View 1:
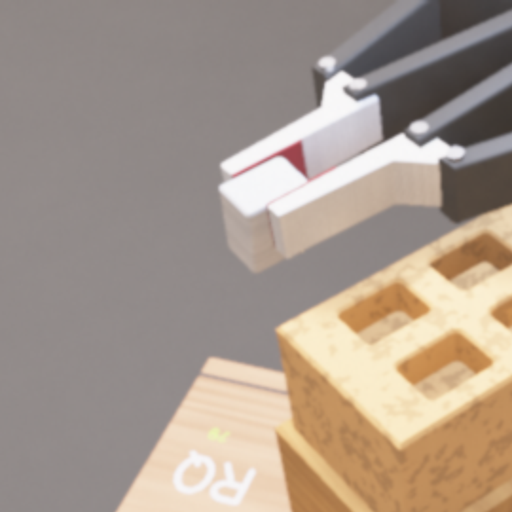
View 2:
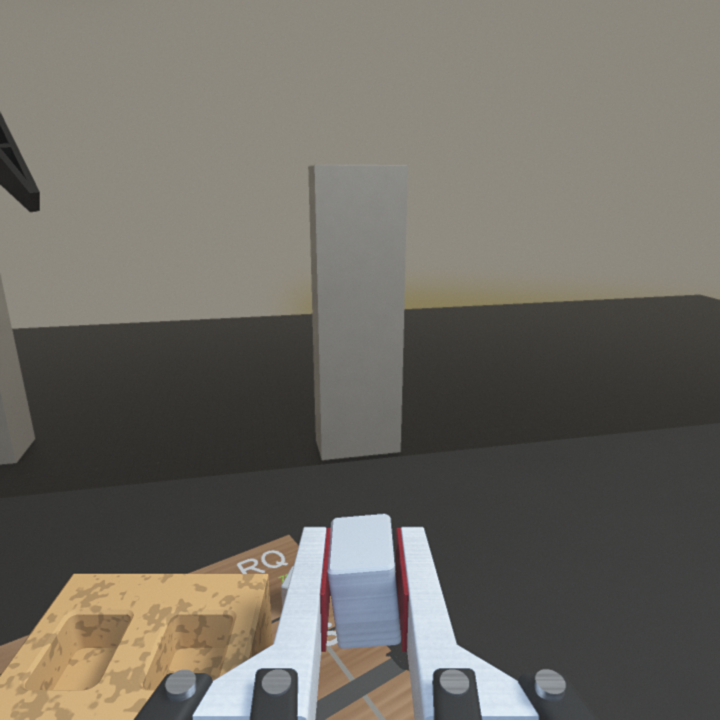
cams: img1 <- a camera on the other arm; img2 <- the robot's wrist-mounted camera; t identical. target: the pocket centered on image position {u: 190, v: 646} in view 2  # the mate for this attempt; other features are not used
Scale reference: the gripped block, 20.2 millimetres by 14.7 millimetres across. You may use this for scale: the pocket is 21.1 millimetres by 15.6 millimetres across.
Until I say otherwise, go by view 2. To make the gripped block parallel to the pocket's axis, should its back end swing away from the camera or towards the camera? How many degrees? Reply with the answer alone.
1 degree towards

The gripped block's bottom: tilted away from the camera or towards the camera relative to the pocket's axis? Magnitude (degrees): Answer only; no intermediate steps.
1 degree towards

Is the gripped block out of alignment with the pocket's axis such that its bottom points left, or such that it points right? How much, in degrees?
6 degrees right

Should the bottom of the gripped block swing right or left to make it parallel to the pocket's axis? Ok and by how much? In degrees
6 degrees left

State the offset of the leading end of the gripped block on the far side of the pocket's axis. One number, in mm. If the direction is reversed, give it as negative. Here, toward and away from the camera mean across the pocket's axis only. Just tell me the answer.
1

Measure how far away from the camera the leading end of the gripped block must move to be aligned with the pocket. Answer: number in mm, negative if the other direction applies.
-1

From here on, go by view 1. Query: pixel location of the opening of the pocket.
(384, 310)

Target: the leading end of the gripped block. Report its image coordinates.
(271, 245)

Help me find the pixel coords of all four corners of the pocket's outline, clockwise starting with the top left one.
(334, 313), (398, 277), (434, 308), (369, 345)

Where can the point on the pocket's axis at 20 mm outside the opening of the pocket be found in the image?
(379, 251)

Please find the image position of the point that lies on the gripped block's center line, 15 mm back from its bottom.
(266, 204)

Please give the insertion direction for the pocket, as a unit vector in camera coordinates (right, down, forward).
[0.08, 0.64, 0.76]

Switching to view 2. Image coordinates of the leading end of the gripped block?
(369, 615)

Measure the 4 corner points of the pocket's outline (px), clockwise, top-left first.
(171, 611), (234, 611), (212, 687), (139, 687)

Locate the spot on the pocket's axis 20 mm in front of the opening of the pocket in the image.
(181, 575)

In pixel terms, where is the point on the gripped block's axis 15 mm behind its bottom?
(363, 564)

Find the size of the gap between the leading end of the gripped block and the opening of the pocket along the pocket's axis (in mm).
1

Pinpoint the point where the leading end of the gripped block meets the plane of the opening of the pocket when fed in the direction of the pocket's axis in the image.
(369, 617)

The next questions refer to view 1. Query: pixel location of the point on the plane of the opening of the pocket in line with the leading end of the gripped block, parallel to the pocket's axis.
(271, 247)

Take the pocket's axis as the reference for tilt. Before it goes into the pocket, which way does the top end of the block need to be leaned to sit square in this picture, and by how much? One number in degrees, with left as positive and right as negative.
3°

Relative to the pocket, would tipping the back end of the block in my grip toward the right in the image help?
No
